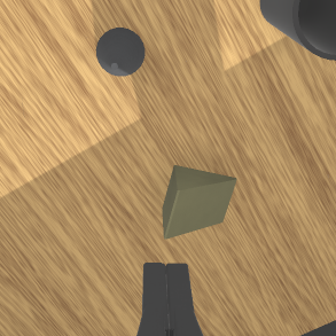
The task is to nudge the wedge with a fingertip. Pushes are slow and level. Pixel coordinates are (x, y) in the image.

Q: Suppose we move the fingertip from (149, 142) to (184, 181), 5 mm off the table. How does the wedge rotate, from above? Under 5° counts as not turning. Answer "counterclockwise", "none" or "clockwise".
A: clockwise
